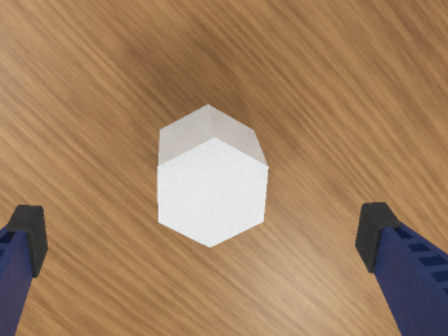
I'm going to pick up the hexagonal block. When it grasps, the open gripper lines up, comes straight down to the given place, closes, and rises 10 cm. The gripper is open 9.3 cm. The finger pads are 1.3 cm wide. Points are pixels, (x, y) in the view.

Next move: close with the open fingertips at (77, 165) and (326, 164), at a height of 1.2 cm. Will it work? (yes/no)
yes
